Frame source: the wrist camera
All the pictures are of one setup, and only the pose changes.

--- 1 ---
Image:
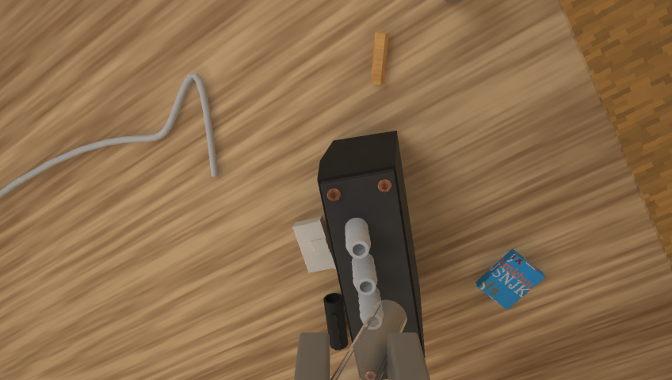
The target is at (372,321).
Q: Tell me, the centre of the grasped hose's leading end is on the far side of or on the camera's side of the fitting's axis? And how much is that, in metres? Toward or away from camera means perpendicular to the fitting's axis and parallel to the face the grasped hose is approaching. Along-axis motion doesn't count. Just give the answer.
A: 0.011 m to the camera's side
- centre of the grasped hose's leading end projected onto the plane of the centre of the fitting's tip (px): (386,298)

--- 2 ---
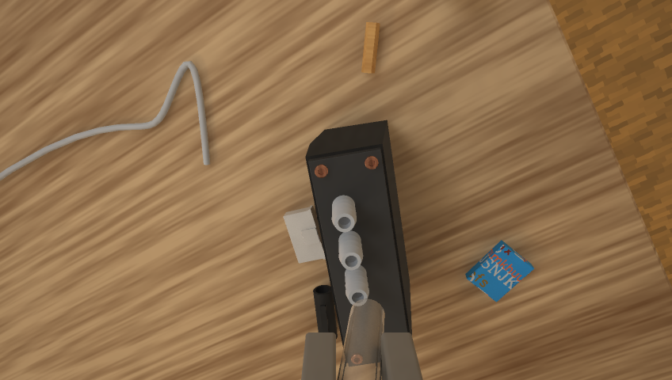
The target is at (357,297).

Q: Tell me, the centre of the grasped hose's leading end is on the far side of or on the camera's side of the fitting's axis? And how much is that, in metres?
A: 0.000 m
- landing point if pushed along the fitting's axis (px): (365,296)

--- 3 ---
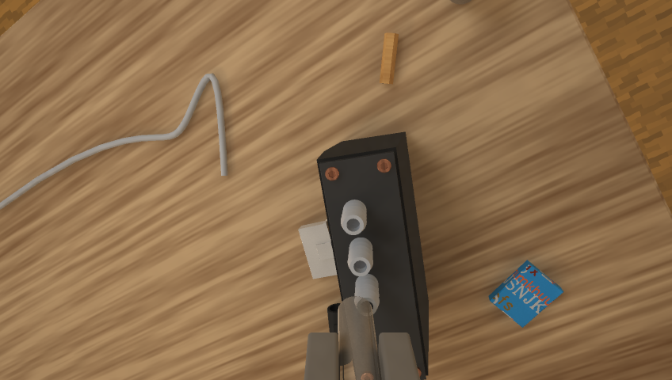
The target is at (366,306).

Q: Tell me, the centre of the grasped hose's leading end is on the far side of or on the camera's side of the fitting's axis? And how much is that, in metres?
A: 0.000 m
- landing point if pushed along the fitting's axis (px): (355,307)

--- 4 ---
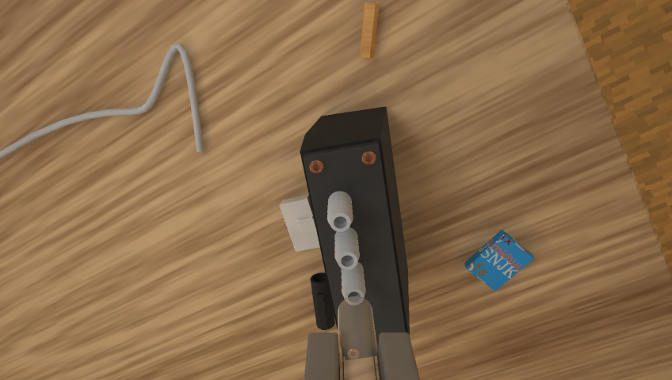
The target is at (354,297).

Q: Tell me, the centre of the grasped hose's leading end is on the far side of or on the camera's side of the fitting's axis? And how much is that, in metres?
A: 0.000 m
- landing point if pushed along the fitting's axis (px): (354,297)

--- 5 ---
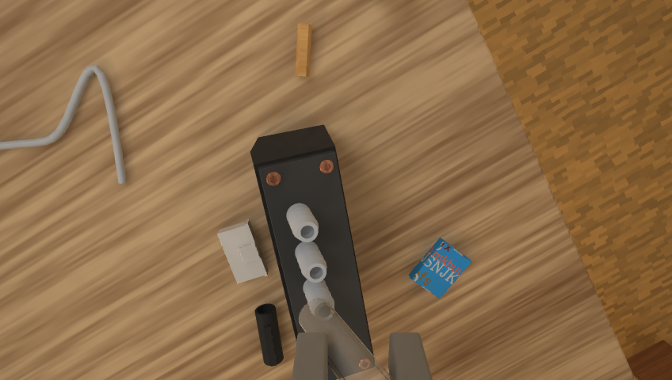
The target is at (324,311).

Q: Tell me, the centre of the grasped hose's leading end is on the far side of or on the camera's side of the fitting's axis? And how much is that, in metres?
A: 0.003 m to the camera's side
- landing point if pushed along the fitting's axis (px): (313,310)

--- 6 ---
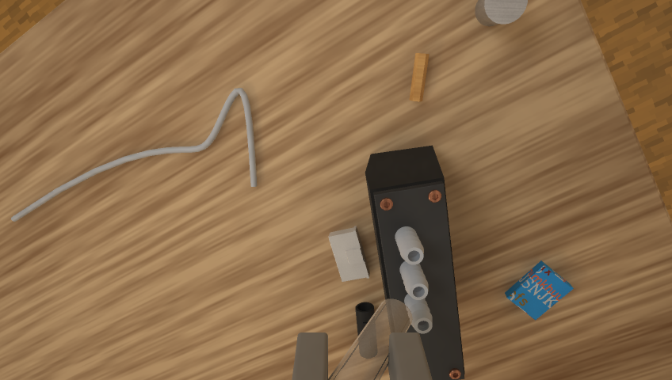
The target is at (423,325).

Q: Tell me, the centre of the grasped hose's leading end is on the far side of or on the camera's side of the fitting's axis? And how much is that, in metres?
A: 0.025 m to the camera's side
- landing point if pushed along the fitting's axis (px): (389,288)

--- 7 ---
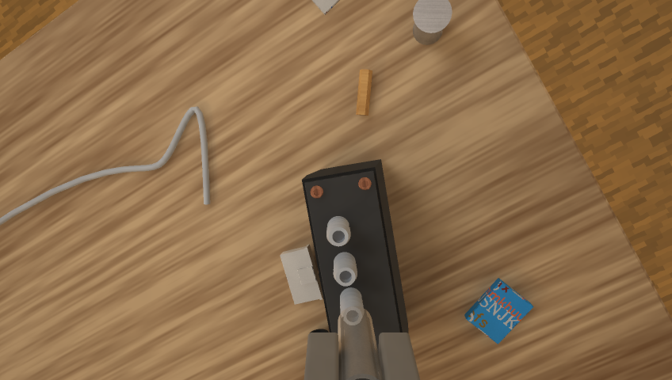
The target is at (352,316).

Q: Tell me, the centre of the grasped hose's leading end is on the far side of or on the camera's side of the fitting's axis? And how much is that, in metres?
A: 0.002 m to the camera's side
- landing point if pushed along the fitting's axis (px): (353,312)
